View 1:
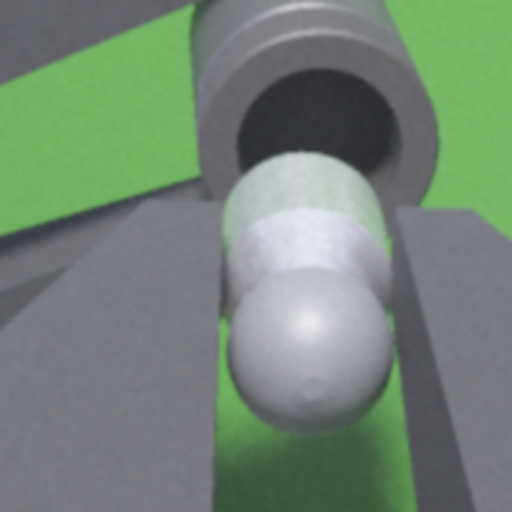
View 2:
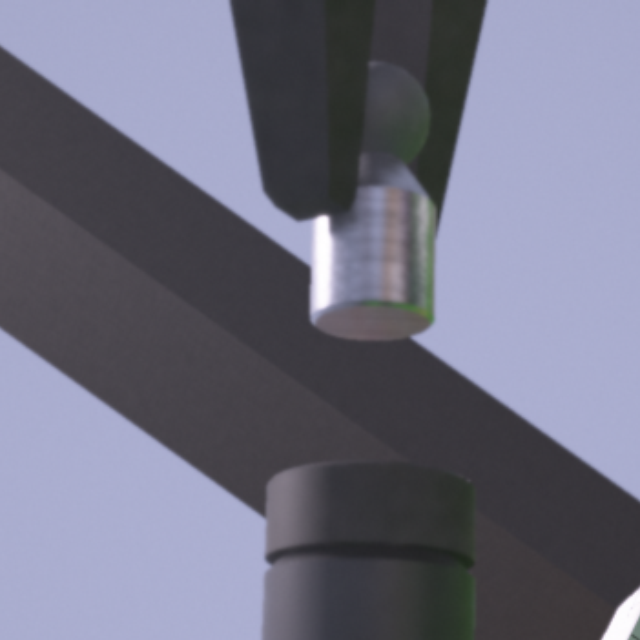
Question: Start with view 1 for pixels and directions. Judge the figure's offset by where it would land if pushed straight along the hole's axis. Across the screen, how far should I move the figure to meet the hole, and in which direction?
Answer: 3 mm to the right
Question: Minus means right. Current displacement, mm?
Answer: 3 mm
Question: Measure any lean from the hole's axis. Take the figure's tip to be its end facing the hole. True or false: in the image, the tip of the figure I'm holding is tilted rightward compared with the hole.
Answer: True
